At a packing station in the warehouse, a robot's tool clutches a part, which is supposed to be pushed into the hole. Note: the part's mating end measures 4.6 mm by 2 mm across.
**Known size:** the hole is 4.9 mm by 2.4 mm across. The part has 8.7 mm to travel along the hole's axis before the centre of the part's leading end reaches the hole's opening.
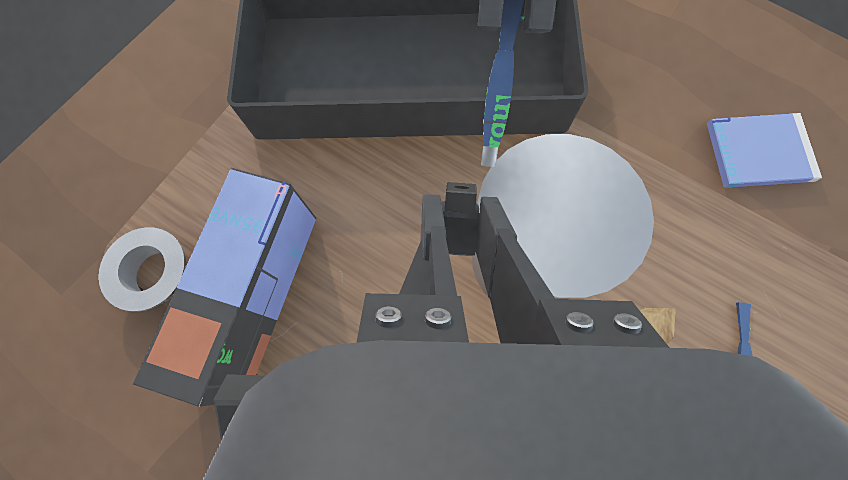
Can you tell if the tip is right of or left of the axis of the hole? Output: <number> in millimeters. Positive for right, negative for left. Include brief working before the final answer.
Tip at (487, 165), hole at (461, 187)
Gap along the axis ≈ 8.7 mm
Pushed straight in, it lands at (484, 190)
Its miss has a component of 23.5 px right
Scale that way ≈ 3.09 px/mm
Offset = 23.5 / 3.09 = 7.6 mm
Answer: 7.6
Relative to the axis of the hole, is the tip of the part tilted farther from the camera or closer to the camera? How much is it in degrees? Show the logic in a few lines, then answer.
If it were straight, the part would be seen about 69° from end-on
It's seen about 74° from end-on
Its tail end leans 74 - 69 = 5° farther from the camera, so its tip points closer to the camera
Answer: 5 degrees closer
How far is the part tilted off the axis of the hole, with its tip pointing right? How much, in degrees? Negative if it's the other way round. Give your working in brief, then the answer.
Tip at (487, 165)
30 mm back along its center line: (503, 63)
If it were straight, that would be at (499, 64)
The difference has a component of 4.0 px right
At about 3.59 px/mm, that's 4.0 / 3.59 = 1.1 mm
Its tail end leans asin(1.1 / 30) = 2° that way, so its tip points left
Answer: -2
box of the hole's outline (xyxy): [454, 185, 469, 188]
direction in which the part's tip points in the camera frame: [-0.09, 0.89, 0.44]
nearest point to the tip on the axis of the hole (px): (463, 162)
